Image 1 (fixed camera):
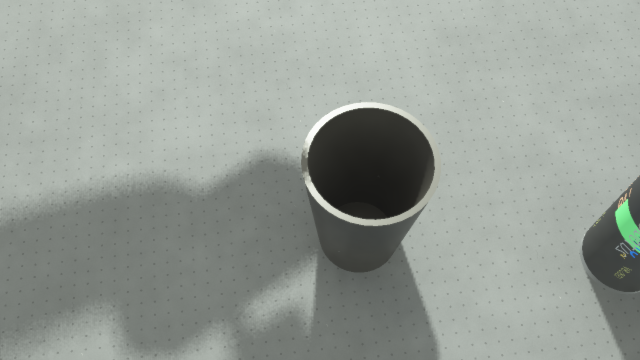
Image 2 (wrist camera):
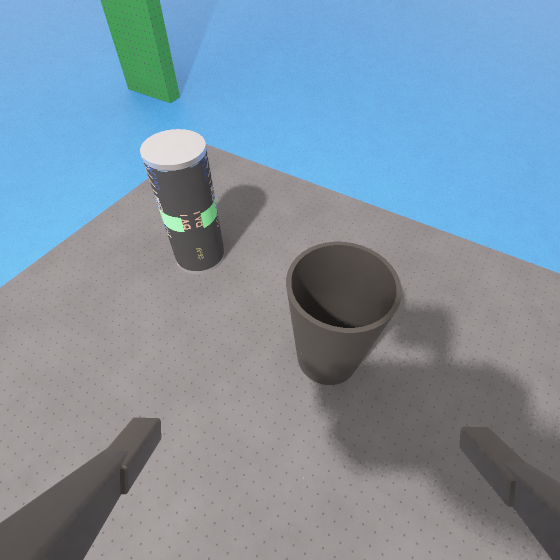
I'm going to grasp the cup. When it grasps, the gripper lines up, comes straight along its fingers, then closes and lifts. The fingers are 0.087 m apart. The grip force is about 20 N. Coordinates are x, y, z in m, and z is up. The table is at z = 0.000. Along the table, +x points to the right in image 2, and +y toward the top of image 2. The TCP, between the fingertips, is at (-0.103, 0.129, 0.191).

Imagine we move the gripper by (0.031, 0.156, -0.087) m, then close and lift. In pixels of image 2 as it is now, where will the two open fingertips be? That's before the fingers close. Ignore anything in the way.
(274, 247) and (392, 250)

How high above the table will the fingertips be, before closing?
0.104 m

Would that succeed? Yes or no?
No
